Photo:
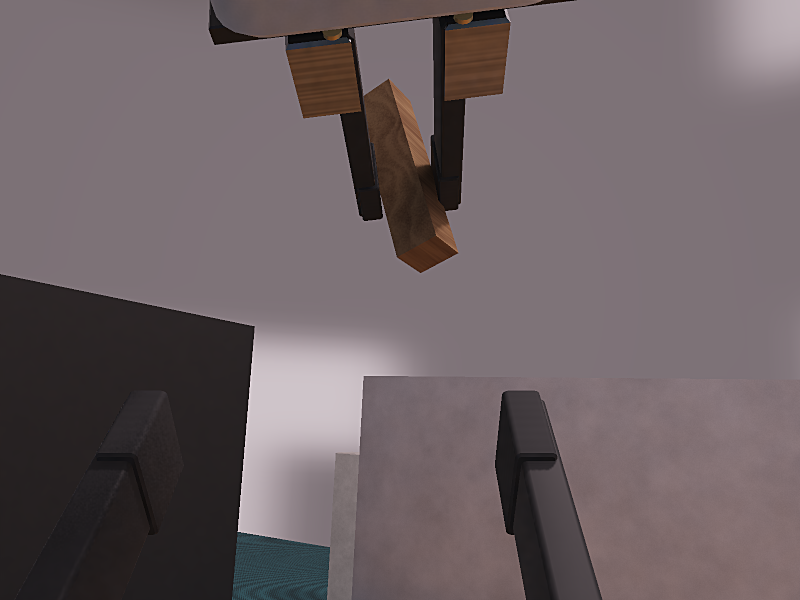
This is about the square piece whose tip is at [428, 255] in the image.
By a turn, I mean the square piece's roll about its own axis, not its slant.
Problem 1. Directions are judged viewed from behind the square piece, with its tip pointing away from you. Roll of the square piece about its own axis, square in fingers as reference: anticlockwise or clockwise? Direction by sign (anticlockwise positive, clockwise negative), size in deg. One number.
-30
